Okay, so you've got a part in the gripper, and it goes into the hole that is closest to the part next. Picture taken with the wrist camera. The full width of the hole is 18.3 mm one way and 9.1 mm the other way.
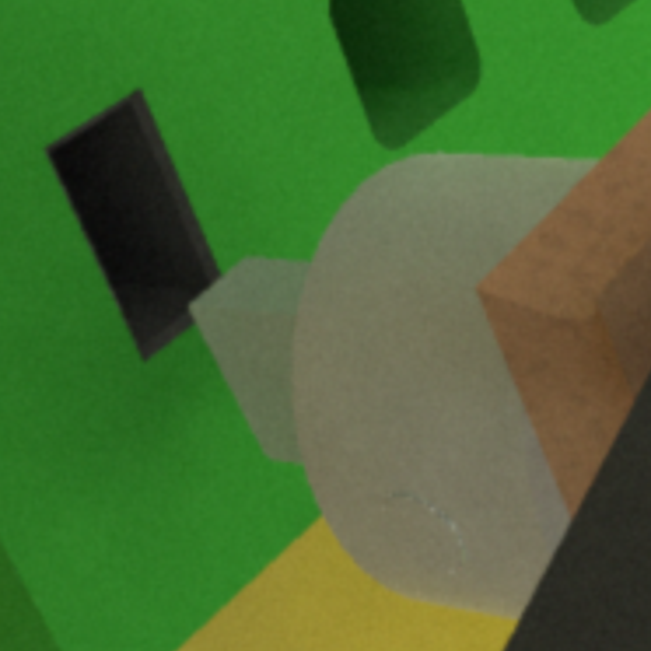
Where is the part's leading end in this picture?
[252, 358]

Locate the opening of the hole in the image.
[142, 226]

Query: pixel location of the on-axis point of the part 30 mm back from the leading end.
[534, 392]

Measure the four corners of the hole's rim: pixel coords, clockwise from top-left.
[55, 152], [137, 100], [220, 292], [146, 349]

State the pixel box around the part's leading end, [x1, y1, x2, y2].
[187, 261, 312, 453]

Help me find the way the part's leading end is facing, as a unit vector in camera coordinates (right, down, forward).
[-0.86, -0.09, 0.50]

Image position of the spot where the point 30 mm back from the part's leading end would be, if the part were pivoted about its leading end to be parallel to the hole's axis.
[534, 392]

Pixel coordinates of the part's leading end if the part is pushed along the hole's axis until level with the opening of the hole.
[192, 351]

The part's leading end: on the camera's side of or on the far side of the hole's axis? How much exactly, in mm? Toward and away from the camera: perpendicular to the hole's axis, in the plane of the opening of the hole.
Far side, 6.5 mm

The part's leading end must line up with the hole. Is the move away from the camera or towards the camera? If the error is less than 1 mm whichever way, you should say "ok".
Towards

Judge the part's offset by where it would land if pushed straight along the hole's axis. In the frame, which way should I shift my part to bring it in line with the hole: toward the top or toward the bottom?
top

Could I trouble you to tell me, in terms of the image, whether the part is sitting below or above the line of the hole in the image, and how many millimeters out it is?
Below, 10.1 mm

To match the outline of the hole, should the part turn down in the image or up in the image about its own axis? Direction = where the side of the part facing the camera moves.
Up

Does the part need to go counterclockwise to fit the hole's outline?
No

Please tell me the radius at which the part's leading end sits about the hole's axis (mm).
12.0 mm
